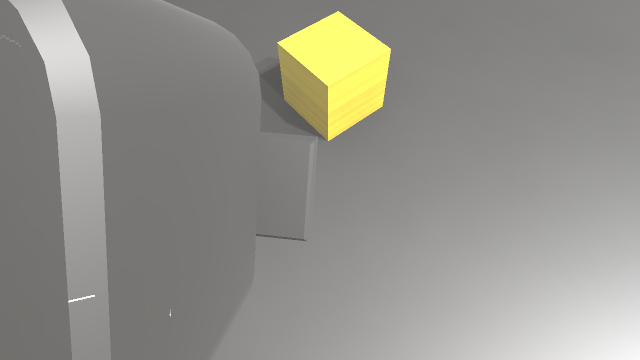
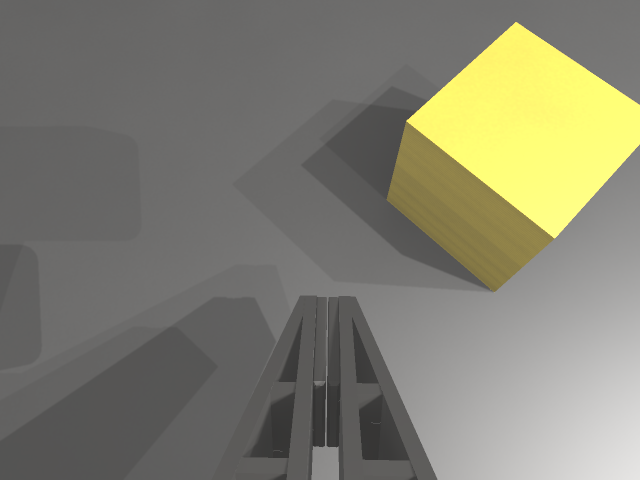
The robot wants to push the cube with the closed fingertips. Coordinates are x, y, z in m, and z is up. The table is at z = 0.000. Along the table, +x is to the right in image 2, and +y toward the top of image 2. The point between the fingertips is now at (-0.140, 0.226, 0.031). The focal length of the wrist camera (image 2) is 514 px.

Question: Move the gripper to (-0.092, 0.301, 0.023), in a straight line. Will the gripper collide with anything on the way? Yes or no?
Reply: Yes

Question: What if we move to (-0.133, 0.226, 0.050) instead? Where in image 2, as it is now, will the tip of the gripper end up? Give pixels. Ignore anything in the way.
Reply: (379, 297)

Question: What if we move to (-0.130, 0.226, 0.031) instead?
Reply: (383, 324)

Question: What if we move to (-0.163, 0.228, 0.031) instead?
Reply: (205, 315)
